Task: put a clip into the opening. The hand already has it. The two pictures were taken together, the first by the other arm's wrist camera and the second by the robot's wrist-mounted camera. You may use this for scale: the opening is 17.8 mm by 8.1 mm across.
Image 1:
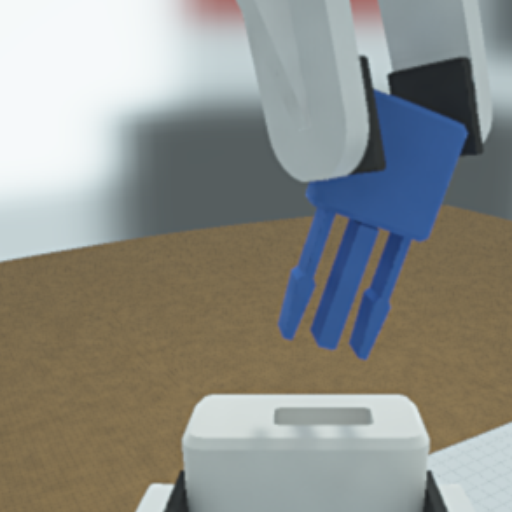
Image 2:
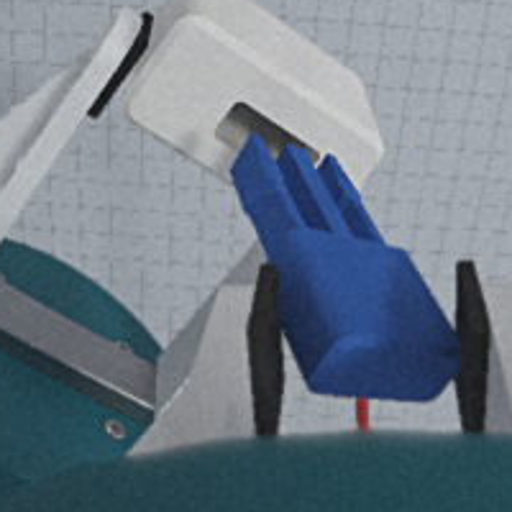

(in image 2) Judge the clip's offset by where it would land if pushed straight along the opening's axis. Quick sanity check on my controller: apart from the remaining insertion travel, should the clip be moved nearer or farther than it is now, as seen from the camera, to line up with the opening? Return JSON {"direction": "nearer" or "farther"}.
{"direction": "farther"}
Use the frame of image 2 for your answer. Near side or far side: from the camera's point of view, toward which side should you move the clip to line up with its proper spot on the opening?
Far side
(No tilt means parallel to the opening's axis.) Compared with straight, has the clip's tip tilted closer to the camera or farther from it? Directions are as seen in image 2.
Closer to the camera.
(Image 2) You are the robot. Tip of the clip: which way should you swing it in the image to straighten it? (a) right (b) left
a
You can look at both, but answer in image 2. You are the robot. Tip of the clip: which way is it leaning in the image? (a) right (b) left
b
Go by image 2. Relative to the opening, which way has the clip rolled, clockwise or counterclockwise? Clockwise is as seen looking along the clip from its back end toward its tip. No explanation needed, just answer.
counterclockwise
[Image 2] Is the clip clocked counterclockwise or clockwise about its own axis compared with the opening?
counterclockwise
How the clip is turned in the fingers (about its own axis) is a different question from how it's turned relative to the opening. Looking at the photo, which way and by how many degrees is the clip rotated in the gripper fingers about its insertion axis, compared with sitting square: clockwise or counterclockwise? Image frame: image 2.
clockwise, 33.5°
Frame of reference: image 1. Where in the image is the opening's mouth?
[323, 416]
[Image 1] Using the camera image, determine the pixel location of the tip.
[321, 341]
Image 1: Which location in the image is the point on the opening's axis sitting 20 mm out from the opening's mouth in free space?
[324, 307]
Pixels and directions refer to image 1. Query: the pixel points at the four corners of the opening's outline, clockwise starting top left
[274, 407], [370, 407], [374, 425], [272, 425]
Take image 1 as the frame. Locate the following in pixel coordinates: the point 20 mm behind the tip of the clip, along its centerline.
[359, 236]
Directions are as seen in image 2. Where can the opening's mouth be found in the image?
[267, 145]
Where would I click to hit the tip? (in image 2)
[282, 163]
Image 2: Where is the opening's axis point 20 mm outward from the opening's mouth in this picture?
[273, 203]
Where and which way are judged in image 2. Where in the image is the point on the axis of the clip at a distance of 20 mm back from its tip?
[326, 248]
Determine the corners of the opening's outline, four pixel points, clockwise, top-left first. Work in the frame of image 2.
[238, 98], [323, 154], [294, 189], [210, 134]
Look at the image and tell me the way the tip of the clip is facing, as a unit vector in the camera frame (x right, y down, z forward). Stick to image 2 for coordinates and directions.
[-0.36, -0.57, 0.74]
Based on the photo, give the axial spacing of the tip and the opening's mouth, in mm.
12.9
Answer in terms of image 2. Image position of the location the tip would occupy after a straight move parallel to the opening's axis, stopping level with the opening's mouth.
[278, 128]
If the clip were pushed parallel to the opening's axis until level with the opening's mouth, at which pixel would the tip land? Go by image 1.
[321, 408]
